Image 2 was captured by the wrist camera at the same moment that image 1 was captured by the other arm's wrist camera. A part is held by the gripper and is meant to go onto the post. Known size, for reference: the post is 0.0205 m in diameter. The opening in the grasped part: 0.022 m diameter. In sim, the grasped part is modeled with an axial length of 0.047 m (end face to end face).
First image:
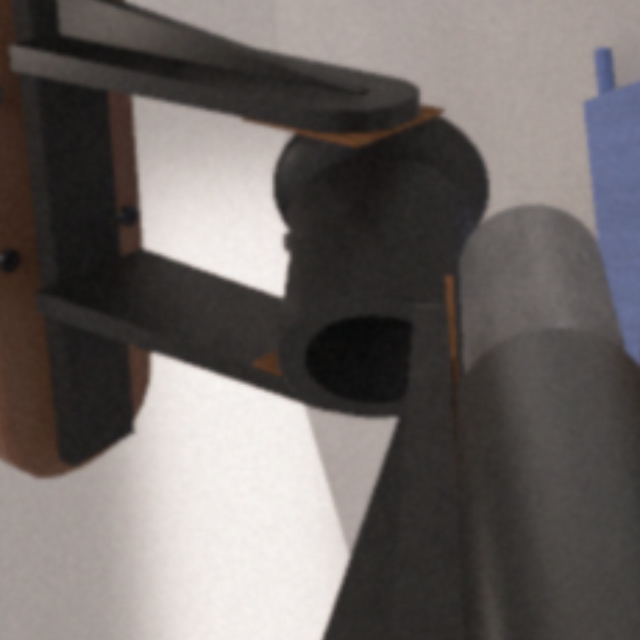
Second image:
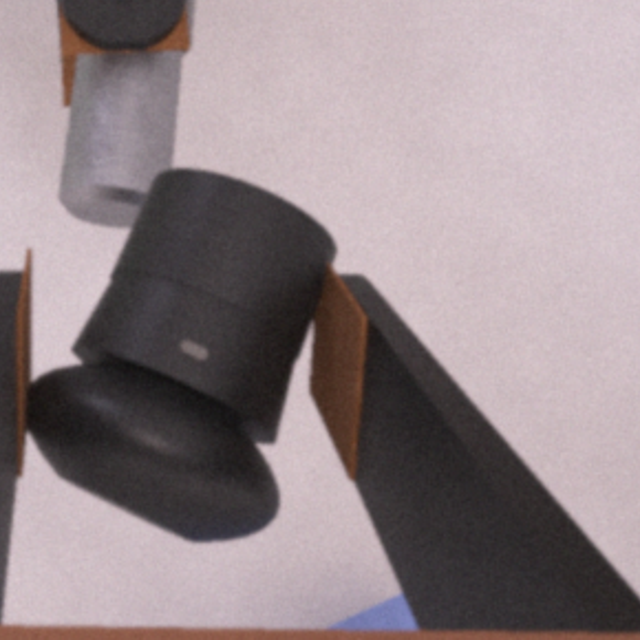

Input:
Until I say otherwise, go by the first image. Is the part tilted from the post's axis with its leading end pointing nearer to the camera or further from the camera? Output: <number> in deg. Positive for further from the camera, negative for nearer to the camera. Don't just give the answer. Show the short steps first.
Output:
Leading end at [374, 361]
30 mm back along its center line: [380, 224]
If it were straight, that would be at [381, 265]
The difference has a component of 45.1 px nearer to the camera
At about 4.99 px/mm, that's 45.1 / 4.99 = 9.0 mm
Its back end leans asin(9.0 / 30) = 17° that way, so its leading end points further from the camera
Answer: 17

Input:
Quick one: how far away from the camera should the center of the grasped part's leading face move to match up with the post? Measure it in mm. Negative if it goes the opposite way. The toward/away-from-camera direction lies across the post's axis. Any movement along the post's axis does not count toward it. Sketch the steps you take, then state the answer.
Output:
The first image: leading end at [374, 361], post at [529, 261]
The second image: leading end at [242, 216], post at [111, 214]
Let g be the gap along the axis, d the offset away from the first image's camera, and s the offset to the right in the first image
s ≈ -23.8 mm
In the first image it looks -11.9 mm out along the axis: 0.5 g - 0.86 d - 0.12 s = -11.9
In the second image it looks -2.1 mm out along the axis: 0.96 g + 0.01 d + 0.29 s = -2.1
Solving: g = 4.8 mm, d = 19.9 mm
Answer: -19.9
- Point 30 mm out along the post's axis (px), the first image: [516, 172]
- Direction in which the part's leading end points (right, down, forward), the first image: [0.00, 0.66, -0.75]
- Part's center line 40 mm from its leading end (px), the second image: [143, 461]
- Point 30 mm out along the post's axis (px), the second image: [92, 382]
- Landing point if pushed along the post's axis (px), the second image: [244, 188]
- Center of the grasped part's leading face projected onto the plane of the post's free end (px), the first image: [373, 379]

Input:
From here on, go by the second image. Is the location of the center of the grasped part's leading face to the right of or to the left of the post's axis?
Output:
Right

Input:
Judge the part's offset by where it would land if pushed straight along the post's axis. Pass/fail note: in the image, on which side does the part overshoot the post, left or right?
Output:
Right
